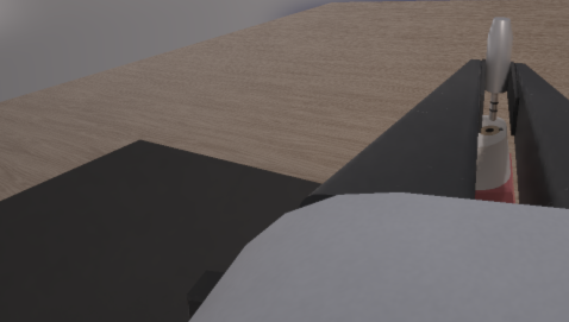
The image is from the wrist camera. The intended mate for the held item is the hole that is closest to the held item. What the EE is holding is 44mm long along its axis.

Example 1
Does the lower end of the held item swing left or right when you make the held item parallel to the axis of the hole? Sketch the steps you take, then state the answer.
Lower end at (492, 119)
30 mm back along its center line: (499, 52)
If it were straight, that would be at (485, 52)
The difference has a component of 13.0 px right
At about 2.48 px/mm, that's 13.0 / 2.48 = 5.2 mm
Its tail end leans asin(5.2 / 30) = 10° that way, so its lower end points left
So: Right

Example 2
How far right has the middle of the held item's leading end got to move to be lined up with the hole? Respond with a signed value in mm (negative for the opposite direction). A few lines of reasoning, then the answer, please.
Lower end at (492, 119), hole at (489, 130)
Gap along the axis ≈ 5.0 mm
Pushed straight in, it lands at (493, 130)
Its miss has a component of 4.0 px right
Scale that way ≈ 2.35 px/mm
Offset = 4.0 / 2.35 = 1.7 mm
So: -1.7

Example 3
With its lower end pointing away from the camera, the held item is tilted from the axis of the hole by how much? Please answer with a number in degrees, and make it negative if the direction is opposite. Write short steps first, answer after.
Lower end at (492, 119)
30 mm back along its center line: (499, 52)
If it were straight, that would be at (485, 52)
The difference has a component of 0.0 px closer to the camera
At about 0.72 px/mm, that's 0.0 / 0.72 = 0.0 mm
Its tail end leans asin(0.0 / 30) = 0° that way
So: 0
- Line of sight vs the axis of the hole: 63°
